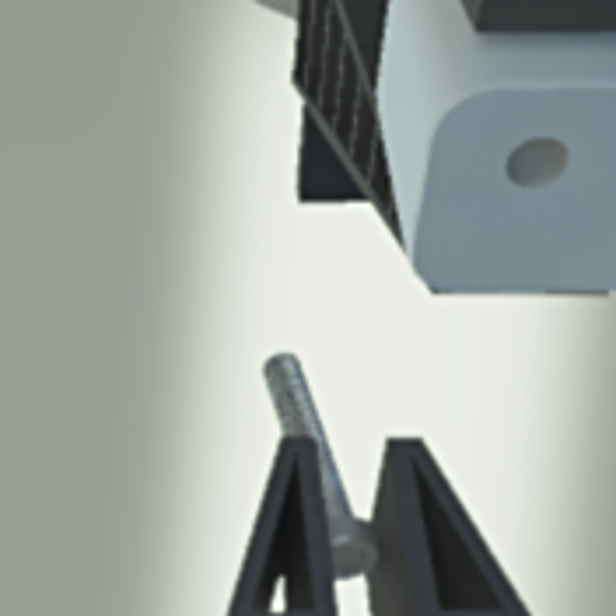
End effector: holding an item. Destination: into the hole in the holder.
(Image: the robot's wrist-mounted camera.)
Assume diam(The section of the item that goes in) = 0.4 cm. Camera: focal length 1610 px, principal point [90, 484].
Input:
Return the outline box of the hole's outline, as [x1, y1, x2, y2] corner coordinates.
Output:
[505, 137, 568, 187]
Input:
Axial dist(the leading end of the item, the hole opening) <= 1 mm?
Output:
yes
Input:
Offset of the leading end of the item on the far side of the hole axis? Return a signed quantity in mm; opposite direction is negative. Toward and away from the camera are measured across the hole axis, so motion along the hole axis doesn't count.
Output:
18
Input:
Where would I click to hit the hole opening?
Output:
[537, 163]
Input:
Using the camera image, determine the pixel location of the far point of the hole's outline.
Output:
[539, 187]
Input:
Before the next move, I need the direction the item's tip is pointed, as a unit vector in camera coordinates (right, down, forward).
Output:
[-0.15, -0.72, 0.68]
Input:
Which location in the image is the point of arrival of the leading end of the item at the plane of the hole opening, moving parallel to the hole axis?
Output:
[280, 362]
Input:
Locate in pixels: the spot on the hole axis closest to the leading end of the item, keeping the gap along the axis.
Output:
[538, 166]
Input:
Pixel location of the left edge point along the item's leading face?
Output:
[260, 371]
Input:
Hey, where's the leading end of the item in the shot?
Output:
[280, 365]
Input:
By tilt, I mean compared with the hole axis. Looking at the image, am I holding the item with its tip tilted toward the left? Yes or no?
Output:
Yes
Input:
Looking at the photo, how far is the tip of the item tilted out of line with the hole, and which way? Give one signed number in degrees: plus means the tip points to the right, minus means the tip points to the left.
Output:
-9°
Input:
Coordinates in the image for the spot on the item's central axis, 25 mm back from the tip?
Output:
[345, 555]
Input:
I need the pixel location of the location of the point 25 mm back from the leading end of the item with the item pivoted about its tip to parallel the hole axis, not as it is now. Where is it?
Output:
[301, 563]
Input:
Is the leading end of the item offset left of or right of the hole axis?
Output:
left
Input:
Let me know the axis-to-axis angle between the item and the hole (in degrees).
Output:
9°
